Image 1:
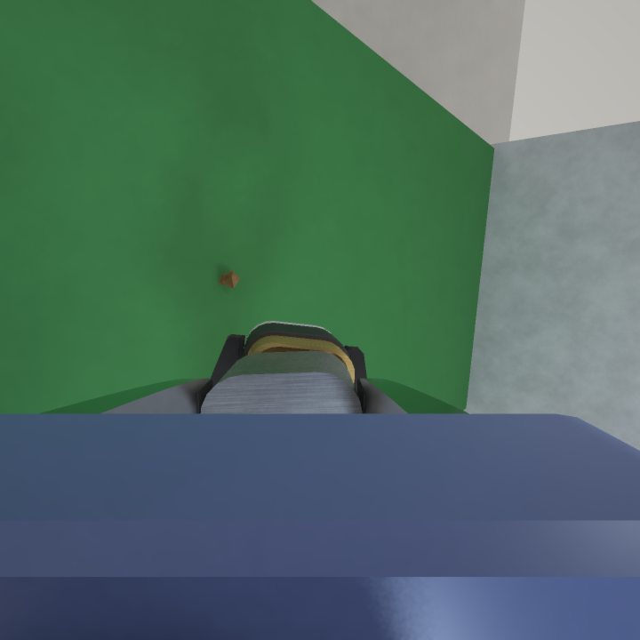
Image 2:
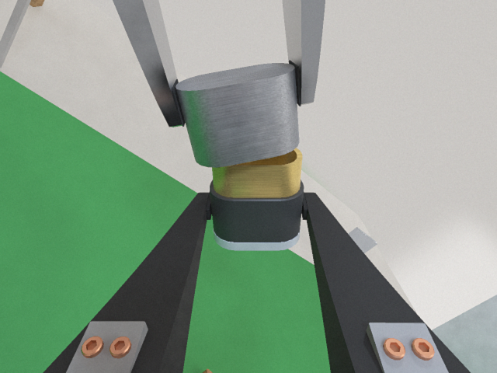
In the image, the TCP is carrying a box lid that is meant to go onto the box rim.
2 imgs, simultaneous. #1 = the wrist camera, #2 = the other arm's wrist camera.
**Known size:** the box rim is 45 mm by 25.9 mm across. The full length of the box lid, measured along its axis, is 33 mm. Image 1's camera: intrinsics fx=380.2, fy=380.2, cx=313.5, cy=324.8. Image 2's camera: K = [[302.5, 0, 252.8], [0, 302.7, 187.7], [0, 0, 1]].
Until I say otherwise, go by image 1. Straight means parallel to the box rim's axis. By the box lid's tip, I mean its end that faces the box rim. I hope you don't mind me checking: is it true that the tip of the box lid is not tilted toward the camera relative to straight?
Yes
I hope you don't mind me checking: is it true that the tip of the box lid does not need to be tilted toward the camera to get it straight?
No
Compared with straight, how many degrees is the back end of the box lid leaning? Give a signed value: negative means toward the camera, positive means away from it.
-2°
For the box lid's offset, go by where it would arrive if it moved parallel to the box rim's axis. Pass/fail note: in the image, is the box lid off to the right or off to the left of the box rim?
Off to the left
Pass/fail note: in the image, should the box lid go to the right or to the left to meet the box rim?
To the right
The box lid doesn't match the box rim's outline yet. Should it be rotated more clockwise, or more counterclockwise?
It should be rotated more clockwise.
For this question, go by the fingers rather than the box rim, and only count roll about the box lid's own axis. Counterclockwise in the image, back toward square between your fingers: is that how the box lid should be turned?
No
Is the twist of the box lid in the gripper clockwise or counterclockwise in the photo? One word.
counterclockwise
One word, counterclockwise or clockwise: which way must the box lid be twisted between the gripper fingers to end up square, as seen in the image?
clockwise
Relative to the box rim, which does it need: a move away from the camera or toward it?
toward
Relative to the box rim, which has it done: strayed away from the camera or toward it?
away
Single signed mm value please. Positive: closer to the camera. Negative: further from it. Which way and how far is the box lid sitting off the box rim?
-2.2
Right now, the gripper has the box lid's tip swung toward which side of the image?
Right
